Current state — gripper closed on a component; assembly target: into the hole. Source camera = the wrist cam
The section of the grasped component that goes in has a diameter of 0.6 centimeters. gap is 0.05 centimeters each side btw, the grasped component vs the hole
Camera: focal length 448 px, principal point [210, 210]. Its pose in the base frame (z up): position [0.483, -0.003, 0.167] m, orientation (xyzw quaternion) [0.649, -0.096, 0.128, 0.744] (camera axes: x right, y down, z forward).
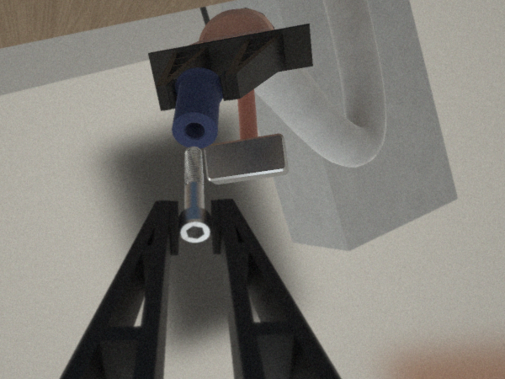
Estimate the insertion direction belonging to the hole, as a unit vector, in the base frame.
[0.30, -0.74, -0.60]
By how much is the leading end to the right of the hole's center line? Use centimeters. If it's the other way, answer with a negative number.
0.04
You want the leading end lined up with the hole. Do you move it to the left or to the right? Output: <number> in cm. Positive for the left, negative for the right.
0.04
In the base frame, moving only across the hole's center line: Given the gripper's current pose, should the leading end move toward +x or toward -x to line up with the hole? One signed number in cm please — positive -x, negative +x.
-0.03
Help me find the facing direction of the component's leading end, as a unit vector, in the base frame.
[0.19, -0.82, -0.55]
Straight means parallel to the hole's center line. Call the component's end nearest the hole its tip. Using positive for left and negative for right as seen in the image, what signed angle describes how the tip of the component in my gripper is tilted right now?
5°
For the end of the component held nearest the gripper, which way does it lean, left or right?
right
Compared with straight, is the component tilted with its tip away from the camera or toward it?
It's tilted with its tip away from the camera.
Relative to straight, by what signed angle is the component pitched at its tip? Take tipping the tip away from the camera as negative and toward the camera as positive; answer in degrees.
-7°
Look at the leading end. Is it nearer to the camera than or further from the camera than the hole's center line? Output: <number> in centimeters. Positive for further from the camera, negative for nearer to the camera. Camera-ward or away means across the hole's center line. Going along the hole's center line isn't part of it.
0.20
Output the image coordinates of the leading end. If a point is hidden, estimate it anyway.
[193, 153]
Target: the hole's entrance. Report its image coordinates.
[194, 131]
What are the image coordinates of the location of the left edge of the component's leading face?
[184, 152]
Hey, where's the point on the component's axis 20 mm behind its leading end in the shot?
[194, 191]
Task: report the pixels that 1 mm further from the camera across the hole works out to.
2.2
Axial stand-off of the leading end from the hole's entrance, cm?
0.90 cm
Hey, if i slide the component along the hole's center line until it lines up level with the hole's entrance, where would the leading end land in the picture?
[195, 135]
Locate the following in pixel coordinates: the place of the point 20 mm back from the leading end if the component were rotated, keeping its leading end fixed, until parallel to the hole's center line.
[188, 196]
